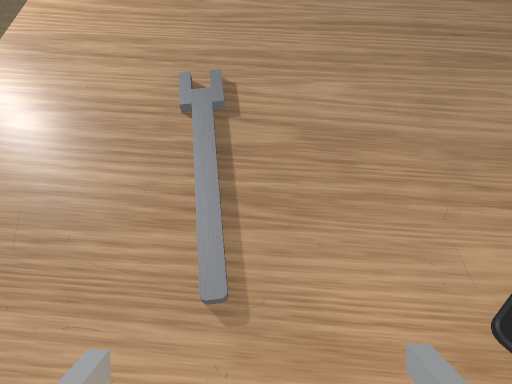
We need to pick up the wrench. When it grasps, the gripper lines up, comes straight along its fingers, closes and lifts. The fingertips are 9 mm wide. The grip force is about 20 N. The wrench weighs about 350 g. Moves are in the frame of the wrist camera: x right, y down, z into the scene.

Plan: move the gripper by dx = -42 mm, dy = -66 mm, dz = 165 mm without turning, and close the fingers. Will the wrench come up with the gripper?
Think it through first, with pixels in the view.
Open fingertips: (140, 178) and (264, 176)
Their height above the table: 7 mm
Way in: clear.
The fingers overlap it by 7 mm from their tips.
Width at the pads: 18 mm
Once gripped, the pads press on it about 5° from head-on.
Weight: about 350 g
Center of mass: (205, 157)
The pads can hold that.
Answer: Yes.

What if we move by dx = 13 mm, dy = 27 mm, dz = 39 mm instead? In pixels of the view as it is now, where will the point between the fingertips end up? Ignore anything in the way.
(287, 380)

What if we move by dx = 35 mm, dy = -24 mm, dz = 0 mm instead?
(366, 284)
